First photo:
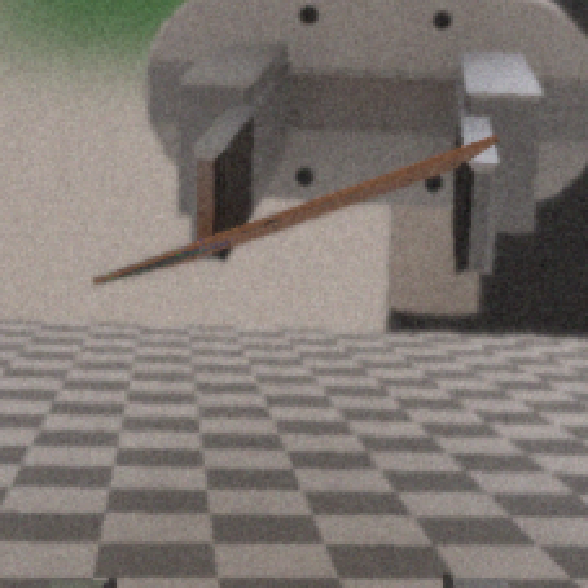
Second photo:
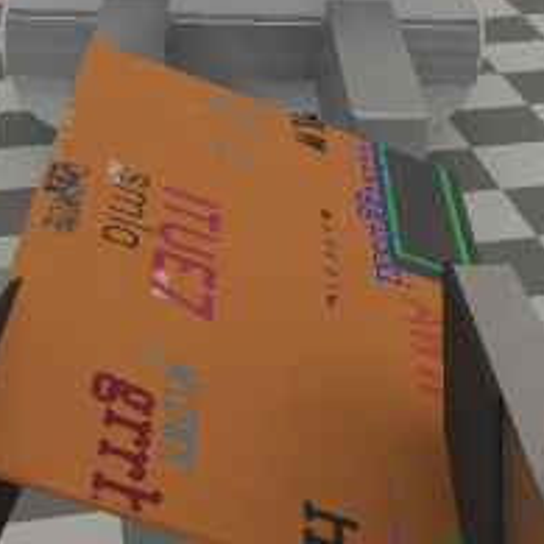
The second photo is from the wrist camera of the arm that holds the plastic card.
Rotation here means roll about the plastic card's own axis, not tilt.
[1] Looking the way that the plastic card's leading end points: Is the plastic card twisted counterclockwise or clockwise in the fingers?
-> clockwise
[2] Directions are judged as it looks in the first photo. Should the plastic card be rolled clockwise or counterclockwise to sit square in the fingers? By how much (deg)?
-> 22 degrees clockwise
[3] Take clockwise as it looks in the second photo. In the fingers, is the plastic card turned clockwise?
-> yes
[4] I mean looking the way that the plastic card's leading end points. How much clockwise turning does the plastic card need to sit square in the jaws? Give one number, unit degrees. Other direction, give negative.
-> -22
